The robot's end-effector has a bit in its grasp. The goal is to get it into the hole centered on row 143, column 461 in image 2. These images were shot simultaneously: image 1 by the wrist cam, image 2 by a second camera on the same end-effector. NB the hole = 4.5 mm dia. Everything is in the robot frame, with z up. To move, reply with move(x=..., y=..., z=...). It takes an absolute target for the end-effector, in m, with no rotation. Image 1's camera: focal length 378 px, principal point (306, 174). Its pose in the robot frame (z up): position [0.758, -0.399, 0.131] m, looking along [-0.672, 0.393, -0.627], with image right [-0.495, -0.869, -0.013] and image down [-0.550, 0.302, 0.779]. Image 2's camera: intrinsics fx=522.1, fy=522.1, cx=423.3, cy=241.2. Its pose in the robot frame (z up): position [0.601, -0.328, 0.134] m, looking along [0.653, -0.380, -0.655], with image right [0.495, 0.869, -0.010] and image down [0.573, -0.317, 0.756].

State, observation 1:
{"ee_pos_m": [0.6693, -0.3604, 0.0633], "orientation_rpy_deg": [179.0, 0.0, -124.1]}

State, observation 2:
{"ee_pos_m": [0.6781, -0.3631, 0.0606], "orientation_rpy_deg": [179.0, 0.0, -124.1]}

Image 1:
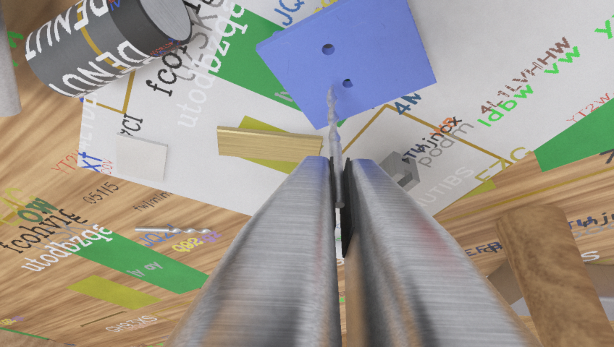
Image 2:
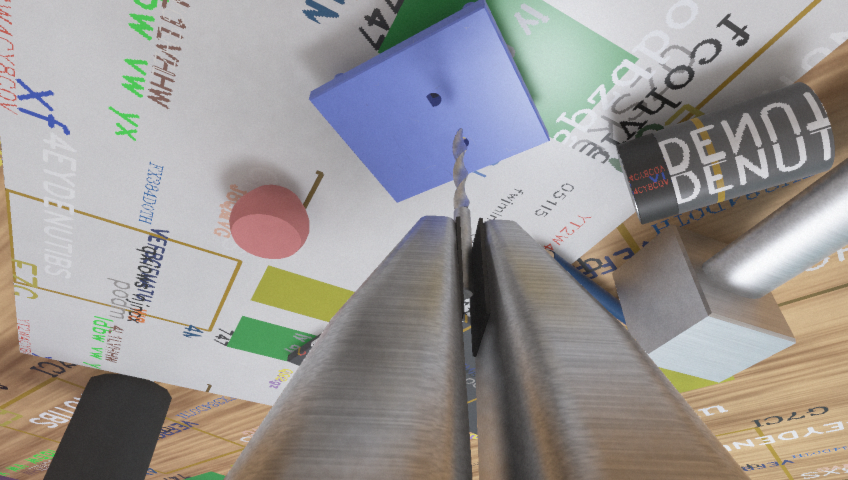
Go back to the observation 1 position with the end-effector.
move(x=0.6693, y=-0.3604, z=0.0633)
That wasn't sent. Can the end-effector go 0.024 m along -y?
move(x=0.6781, y=-0.3871, z=0.0606)
